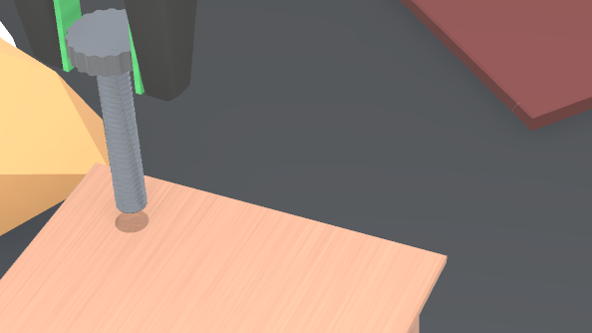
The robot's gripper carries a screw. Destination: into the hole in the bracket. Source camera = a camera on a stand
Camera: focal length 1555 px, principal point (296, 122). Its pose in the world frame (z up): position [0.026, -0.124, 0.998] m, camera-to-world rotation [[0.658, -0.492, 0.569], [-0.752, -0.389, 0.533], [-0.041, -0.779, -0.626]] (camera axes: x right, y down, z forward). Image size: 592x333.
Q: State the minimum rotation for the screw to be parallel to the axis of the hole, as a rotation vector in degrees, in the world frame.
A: [0, 0, 0]

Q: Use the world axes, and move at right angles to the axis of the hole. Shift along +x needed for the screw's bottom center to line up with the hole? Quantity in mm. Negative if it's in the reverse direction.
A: -2.7

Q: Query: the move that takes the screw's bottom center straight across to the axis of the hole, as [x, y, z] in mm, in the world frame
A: [-2.7, -2.8, 0.0]

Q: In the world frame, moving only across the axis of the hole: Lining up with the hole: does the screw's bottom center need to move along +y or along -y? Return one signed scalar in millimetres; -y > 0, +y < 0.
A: 2.8

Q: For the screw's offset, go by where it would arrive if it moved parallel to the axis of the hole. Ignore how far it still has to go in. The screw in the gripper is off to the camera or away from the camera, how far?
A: Away from the camera, 3.8 mm.

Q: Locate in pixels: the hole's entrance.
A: (131, 221)

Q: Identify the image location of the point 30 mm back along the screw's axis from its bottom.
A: (109, 47)

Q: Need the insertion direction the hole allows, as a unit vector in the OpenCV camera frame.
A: [0.04, 0.78, 0.63]

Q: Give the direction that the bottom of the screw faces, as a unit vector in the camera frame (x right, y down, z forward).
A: [0.04, 0.78, 0.63]

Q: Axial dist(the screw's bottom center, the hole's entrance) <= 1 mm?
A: yes

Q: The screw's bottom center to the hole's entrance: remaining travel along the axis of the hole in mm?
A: 0.2 mm

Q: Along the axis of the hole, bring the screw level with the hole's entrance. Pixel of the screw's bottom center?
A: (131, 204)

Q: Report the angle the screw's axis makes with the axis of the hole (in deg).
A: 0 degrees
